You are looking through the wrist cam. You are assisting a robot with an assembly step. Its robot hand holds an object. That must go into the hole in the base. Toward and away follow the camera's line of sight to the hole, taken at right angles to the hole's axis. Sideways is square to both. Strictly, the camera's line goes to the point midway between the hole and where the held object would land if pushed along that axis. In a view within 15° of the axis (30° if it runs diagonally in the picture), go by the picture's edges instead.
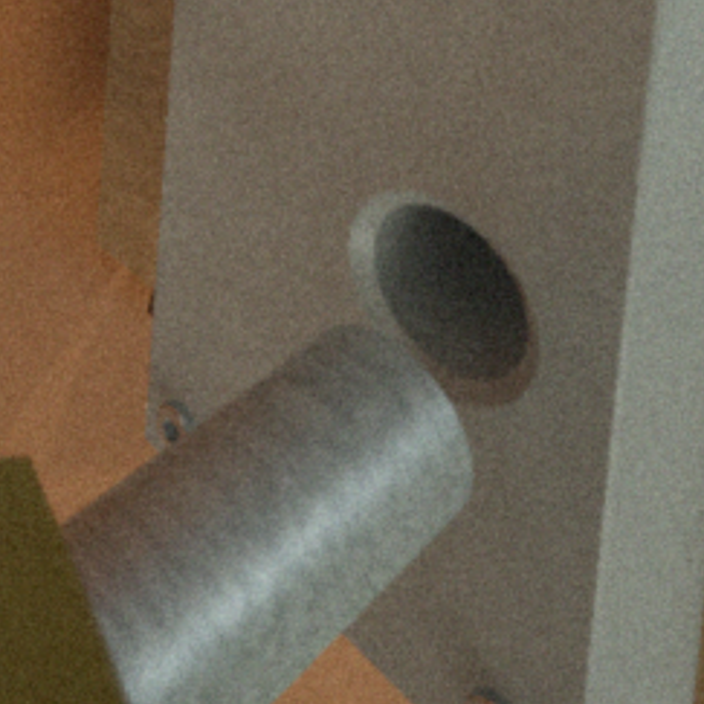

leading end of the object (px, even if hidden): (392, 413)
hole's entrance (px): (436, 295)
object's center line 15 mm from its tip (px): (273, 515)
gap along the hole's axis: 9.0 mm
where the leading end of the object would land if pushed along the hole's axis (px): (454, 371)
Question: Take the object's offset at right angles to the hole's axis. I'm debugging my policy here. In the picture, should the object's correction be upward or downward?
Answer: Upward
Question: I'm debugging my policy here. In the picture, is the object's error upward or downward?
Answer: Downward
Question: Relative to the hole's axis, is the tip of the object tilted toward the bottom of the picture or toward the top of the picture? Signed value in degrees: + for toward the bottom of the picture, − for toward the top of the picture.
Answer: -4
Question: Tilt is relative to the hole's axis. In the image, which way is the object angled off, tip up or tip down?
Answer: Tip up
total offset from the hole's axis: 5.8 mm
